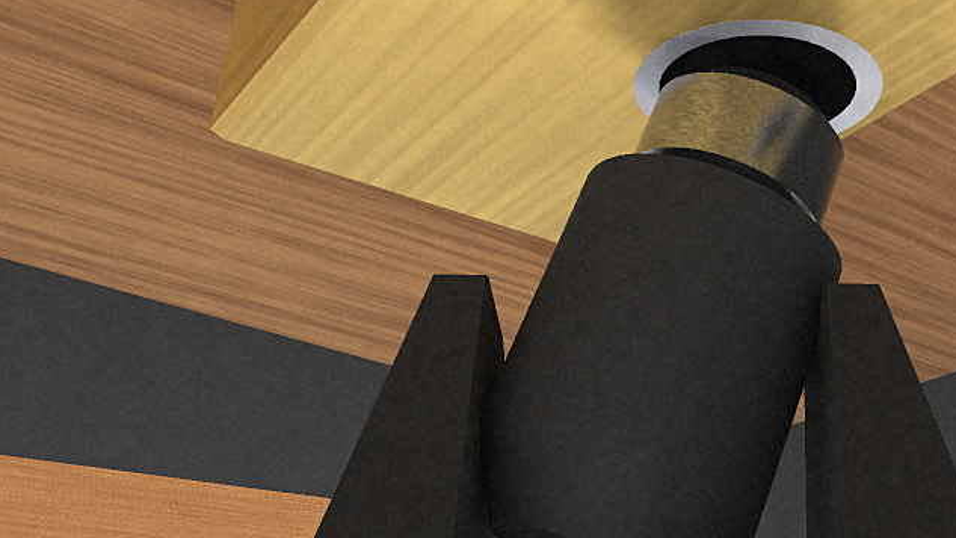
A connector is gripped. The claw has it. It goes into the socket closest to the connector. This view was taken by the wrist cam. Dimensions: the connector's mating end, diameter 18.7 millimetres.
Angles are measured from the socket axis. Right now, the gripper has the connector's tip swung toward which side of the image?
Right
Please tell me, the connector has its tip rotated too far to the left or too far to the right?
Too far to the right.
